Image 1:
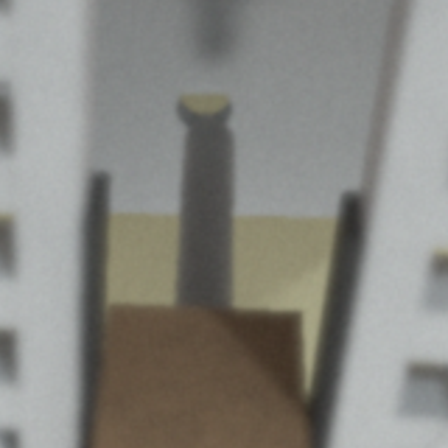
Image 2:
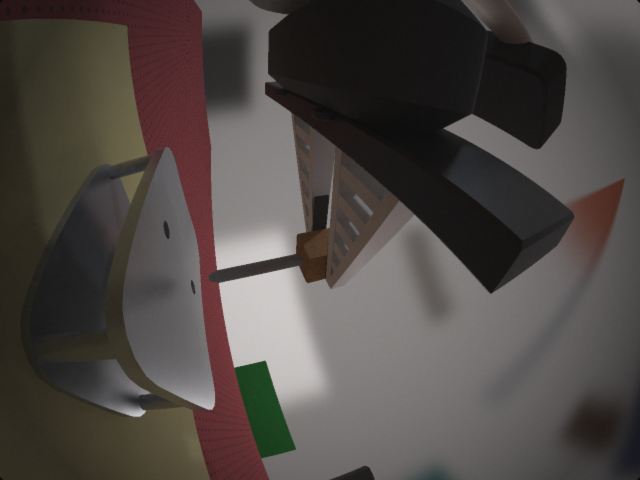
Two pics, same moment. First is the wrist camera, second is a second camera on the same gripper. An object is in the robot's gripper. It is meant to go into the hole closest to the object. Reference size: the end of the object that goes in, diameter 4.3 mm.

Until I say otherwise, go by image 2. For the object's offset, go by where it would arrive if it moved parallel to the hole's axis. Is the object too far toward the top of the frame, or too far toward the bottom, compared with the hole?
Too far toward the top
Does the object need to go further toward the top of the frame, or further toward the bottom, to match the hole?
Further toward the bottom
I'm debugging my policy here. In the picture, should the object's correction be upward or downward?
Downward
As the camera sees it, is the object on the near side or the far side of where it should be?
the near side
